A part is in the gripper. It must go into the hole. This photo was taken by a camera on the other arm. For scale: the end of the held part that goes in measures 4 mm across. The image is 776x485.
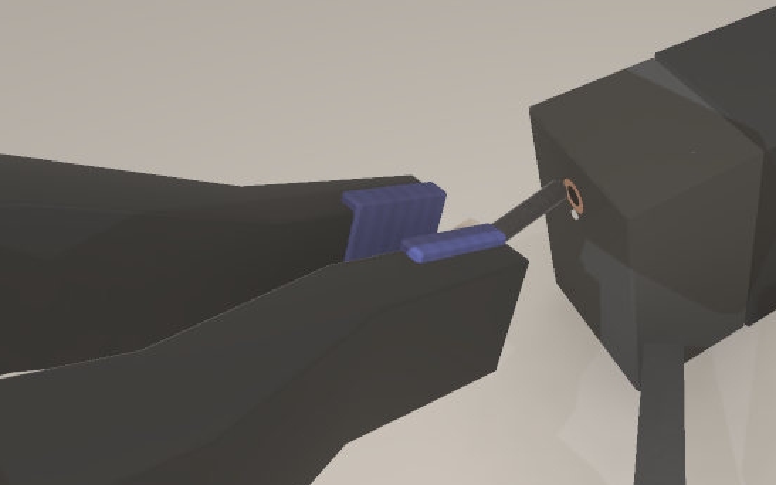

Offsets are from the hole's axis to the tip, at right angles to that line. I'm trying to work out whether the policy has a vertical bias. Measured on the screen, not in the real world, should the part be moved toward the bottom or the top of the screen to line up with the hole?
Bottom

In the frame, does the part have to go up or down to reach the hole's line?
It has to go down in the frame.

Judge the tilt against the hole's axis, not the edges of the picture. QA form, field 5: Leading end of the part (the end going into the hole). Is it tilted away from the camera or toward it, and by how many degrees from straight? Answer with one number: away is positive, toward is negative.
11°

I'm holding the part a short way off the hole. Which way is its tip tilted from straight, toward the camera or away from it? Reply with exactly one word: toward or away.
away

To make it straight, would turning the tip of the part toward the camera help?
Yes

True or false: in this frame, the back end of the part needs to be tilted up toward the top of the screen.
True

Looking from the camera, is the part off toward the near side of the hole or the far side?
Near side
